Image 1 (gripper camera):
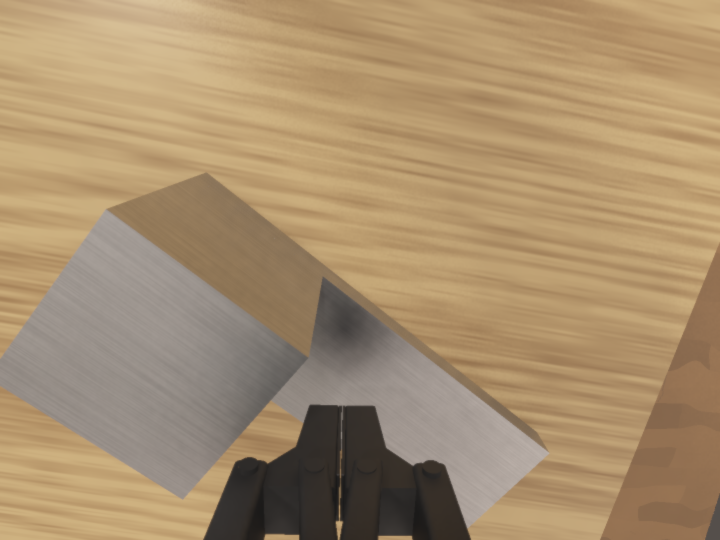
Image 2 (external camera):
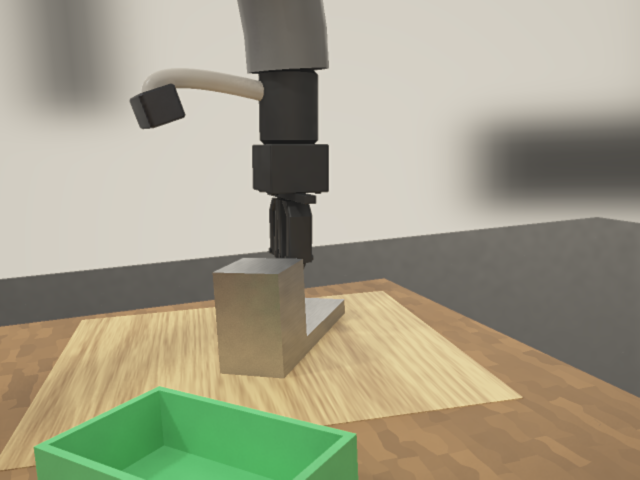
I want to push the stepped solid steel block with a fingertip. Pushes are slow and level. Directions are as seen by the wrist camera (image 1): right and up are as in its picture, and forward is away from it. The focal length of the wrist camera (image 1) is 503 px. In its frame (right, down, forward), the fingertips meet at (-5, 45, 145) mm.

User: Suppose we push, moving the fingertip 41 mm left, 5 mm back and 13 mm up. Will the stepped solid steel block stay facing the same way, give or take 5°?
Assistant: No.
